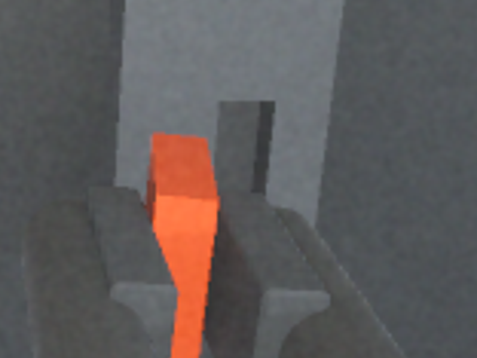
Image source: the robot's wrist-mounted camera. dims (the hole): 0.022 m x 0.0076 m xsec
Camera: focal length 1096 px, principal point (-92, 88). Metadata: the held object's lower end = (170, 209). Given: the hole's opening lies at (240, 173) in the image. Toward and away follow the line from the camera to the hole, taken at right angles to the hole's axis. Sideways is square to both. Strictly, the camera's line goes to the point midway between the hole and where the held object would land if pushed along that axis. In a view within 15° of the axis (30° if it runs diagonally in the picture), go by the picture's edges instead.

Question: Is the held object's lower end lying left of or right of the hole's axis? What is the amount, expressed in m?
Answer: 0.0105 m left
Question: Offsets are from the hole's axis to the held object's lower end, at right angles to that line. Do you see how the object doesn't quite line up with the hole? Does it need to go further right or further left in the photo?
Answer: It needs to go further right.
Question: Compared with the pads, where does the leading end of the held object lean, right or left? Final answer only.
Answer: Right
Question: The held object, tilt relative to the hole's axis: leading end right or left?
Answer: Right
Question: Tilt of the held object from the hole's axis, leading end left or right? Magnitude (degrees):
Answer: 5° right
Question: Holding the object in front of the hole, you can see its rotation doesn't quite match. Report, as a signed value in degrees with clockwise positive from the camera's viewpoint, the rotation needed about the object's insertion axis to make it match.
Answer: -2 degrees
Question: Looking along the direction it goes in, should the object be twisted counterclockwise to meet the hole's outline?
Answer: Yes.
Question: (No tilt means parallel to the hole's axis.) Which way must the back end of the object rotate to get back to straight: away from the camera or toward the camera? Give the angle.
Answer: Away from the camera, 7°
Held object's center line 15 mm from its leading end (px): (174, 257)
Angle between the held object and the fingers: 9°
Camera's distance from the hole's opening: 16.3 cm
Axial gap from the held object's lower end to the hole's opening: 0.0108 m
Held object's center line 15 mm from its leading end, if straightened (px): (190, 265)
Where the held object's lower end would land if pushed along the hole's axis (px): (158, 175)
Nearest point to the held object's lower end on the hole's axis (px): (258, 207)
